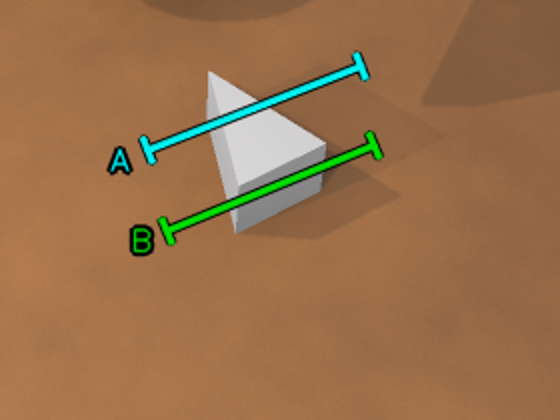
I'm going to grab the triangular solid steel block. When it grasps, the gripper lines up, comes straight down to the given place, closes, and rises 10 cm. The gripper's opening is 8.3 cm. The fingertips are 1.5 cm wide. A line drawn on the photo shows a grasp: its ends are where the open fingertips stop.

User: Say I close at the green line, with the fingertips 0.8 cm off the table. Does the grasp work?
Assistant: Yes.
